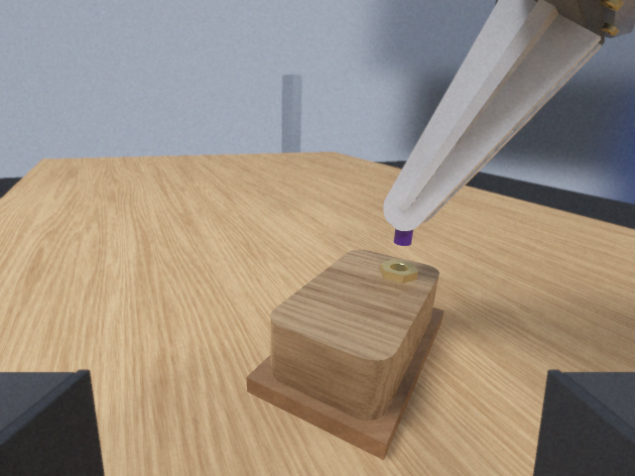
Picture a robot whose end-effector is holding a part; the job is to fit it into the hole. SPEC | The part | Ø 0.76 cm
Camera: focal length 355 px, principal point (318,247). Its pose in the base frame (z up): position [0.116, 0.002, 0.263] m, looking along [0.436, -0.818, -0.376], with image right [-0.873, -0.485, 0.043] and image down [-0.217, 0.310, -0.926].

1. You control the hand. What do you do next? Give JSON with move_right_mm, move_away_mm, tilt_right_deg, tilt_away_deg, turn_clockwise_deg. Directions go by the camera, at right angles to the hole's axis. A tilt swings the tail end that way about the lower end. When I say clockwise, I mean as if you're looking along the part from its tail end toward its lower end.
{"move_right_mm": 0.1, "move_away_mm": 0.1, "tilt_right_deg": 0, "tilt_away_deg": 0, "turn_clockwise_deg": 0}

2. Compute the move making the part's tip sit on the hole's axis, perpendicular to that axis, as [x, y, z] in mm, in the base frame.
[0.0, -0.1, 0.0]

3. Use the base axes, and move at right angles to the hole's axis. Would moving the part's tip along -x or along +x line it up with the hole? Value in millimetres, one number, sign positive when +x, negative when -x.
0.0

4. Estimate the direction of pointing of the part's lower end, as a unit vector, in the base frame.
[0.00, 0.00, -1.00]

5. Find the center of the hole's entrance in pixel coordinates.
(399,267)

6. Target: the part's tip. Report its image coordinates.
(402,242)

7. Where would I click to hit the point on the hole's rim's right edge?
(408,268)

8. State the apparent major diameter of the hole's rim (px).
19 px

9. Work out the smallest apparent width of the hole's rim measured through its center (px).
7 px

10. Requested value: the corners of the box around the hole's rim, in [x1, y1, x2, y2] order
[389, 263, 408, 271]

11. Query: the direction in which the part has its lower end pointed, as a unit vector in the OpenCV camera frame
[-0.04, 0.93, 0.38]

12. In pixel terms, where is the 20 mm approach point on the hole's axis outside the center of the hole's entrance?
(405,223)

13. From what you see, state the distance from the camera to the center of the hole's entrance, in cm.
16.1 cm

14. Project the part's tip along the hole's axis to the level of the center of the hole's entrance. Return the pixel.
(398,267)
